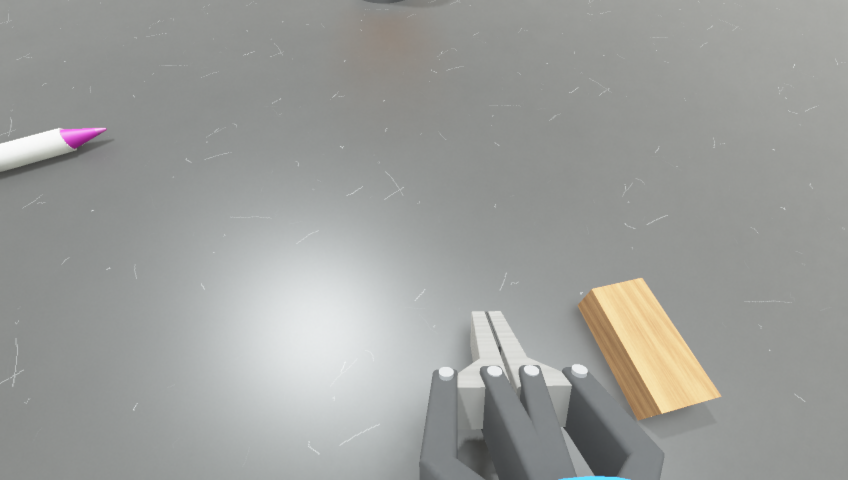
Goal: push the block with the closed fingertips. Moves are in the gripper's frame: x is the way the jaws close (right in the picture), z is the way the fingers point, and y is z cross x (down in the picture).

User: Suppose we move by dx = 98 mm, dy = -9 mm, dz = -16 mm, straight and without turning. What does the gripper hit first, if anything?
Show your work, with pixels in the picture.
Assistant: Path of the gripper's tip: (485, 328) to (747, 325)
Height above the table: 8 mm to 25 mm
After 46 mm, a finger hits the block at (613, 325).
Answer: The block
